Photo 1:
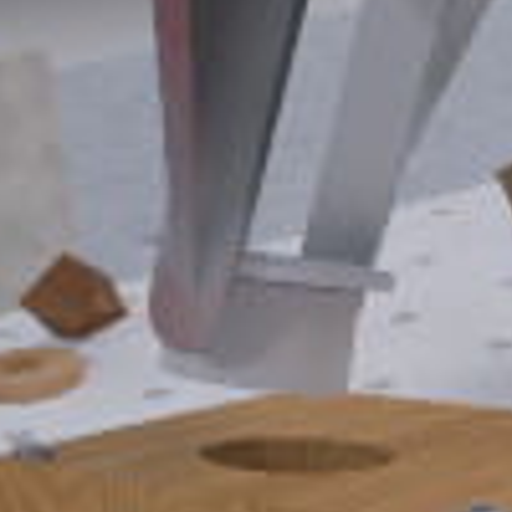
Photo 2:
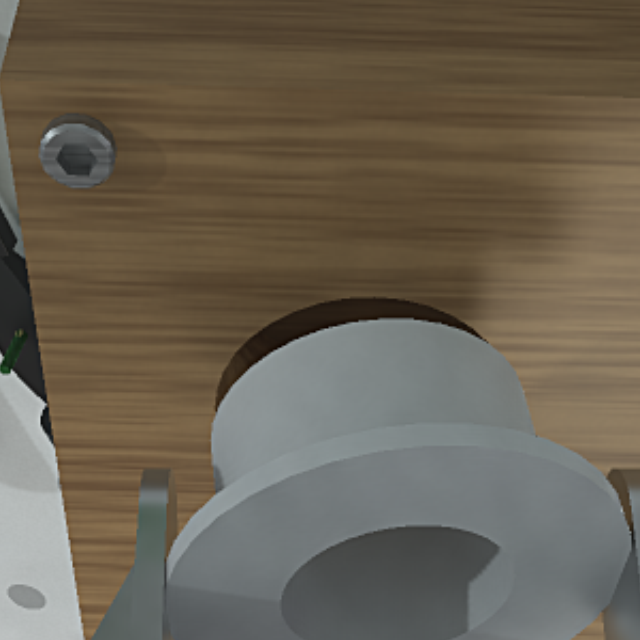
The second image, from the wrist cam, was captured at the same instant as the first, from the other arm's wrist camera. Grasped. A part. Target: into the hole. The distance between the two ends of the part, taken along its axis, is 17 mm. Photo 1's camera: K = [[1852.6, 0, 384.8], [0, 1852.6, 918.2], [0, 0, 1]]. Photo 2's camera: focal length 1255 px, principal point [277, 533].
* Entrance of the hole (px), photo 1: [297, 454]
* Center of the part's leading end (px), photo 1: [253, 380]
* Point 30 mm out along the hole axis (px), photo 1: [298, 232]
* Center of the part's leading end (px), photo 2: [367, 432]
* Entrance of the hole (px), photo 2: [361, 411]
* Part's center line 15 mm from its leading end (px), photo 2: [394, 576]
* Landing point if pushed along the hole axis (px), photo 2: [362, 355]
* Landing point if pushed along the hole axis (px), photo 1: [254, 449]

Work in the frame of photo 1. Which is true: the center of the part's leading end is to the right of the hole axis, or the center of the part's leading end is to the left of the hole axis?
Left

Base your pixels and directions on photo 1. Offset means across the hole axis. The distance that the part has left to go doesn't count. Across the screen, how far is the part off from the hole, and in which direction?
6.3 mm to the left

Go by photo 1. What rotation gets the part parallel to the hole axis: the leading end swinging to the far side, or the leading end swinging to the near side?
Far side

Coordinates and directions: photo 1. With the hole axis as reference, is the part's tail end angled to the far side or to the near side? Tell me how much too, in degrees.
Far side, 3 degrees

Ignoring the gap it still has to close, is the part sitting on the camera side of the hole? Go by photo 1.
No

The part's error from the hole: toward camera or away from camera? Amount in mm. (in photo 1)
Away from camera, 3.6 mm.

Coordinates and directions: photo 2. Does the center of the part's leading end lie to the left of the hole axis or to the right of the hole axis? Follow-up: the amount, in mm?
Right, 0.4 mm
